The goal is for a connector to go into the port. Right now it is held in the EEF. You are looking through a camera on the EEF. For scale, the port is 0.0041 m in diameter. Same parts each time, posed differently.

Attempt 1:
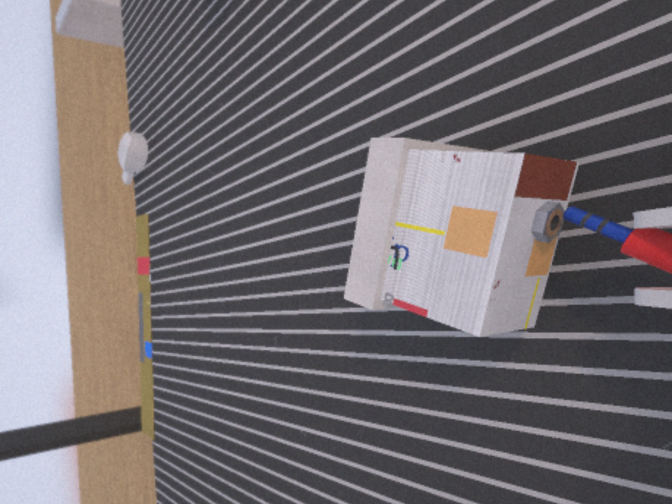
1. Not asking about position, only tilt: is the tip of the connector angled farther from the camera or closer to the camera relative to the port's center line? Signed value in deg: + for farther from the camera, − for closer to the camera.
-5
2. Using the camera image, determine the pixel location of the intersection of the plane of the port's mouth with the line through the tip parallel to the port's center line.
(558, 210)

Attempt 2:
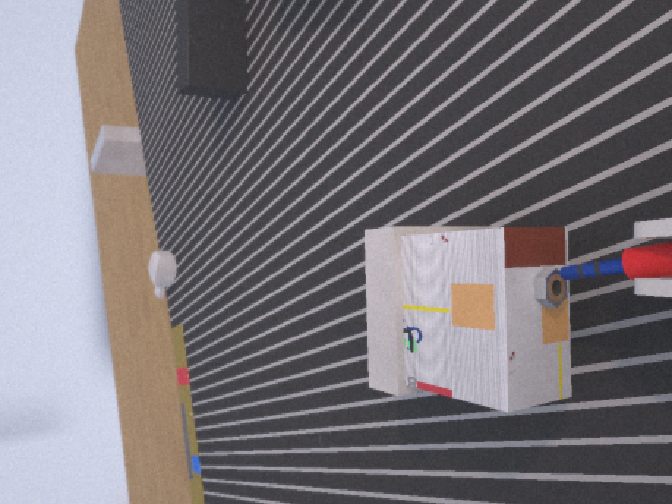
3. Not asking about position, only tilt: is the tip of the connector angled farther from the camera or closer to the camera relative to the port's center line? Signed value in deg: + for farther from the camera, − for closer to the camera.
1
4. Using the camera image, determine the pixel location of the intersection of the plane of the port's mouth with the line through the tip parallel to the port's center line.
(560, 273)

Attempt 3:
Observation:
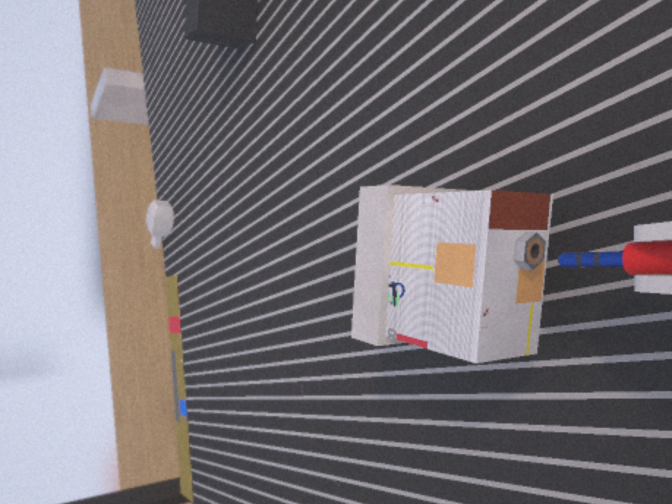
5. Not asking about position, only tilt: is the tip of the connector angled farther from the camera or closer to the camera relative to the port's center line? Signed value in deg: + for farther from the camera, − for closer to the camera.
0
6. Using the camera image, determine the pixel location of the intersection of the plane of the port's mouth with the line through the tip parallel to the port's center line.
(532, 258)

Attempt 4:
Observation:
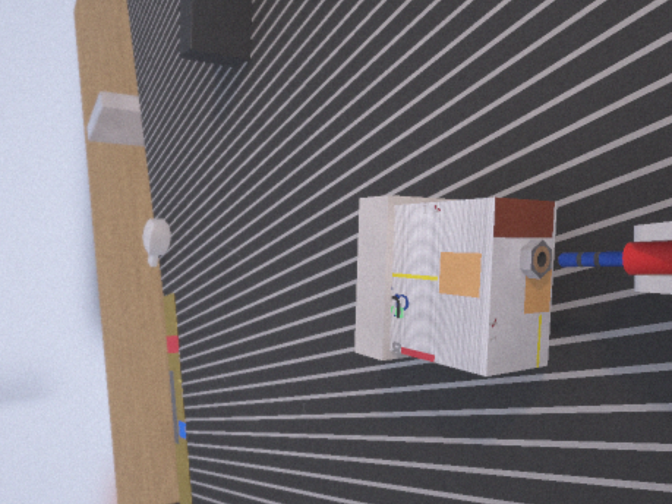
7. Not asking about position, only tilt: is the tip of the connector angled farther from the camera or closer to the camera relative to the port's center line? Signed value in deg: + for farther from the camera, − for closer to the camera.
0
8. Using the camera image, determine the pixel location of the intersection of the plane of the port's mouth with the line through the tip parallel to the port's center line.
(544, 259)

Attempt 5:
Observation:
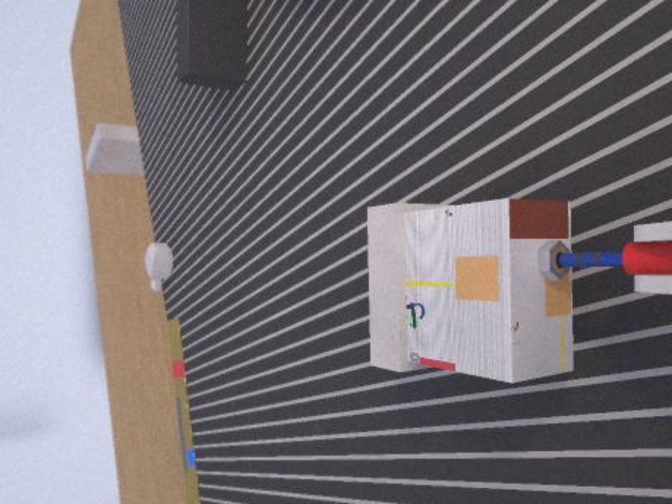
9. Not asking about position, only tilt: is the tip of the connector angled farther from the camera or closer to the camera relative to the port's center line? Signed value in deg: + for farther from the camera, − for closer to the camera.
0
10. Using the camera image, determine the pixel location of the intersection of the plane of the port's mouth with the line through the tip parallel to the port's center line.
(560, 260)

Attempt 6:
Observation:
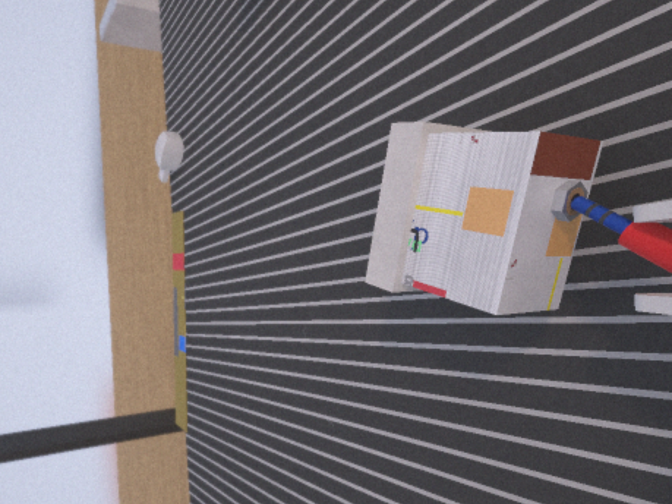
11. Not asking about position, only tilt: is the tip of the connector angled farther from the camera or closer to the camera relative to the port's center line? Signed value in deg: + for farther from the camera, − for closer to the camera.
1
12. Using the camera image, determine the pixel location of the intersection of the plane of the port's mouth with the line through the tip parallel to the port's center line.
(572, 201)
